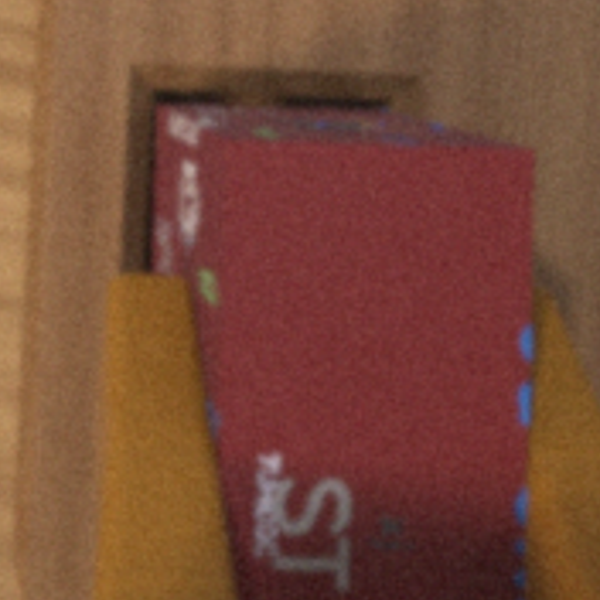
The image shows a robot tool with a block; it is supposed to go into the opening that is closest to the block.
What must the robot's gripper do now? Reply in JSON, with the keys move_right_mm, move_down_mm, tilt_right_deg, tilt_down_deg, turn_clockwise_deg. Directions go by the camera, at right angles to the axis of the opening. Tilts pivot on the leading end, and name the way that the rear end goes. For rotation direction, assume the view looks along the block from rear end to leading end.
{"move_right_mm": 0.1, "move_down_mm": -0.4, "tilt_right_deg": 1, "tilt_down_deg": 1, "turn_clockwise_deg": 1}
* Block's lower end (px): (267, 301)
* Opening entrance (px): (266, 294)
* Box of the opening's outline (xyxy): [136, 90, 397, 498]
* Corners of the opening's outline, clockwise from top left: (155, 90), (397, 101), (377, 498), (136, 487)
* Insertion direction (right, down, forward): [-0.01, -0.01, 1.00]
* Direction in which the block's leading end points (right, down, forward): [0.01, 0.01, 1.00]
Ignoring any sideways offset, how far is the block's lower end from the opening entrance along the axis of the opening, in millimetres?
Can't tell exactly when looking along the axis: roughly 0 to 8 mm. A side view would help.
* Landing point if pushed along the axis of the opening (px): (265, 299)
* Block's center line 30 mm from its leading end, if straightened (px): (366, 398)
